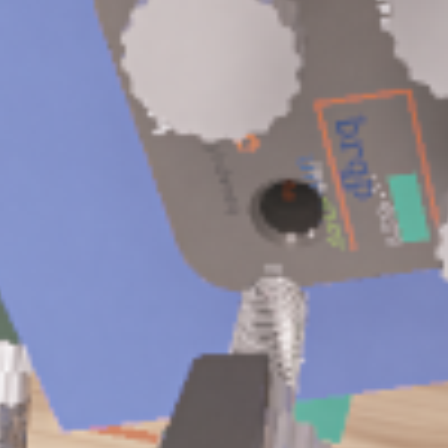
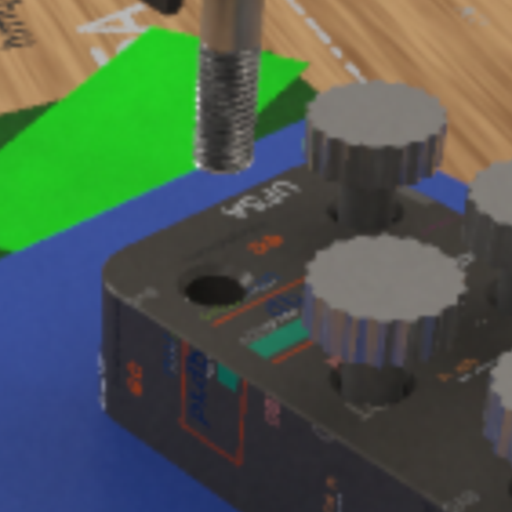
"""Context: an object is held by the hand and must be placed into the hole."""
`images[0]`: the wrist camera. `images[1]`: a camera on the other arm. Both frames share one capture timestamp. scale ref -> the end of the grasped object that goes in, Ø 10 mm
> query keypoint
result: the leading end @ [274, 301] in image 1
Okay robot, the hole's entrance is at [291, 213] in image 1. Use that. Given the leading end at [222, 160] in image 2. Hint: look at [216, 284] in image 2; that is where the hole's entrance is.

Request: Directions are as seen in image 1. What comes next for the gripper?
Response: It's lined up and straight, so push it straight in.
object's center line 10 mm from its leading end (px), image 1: [267, 342]
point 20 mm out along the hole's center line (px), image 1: [278, 283]
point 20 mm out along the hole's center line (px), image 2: [221, 185]
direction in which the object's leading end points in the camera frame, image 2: [0.08, 0.77, 0.64]
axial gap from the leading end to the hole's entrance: 24.7 mm
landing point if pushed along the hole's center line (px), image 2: [216, 284]
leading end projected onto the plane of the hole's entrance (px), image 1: [291, 213]
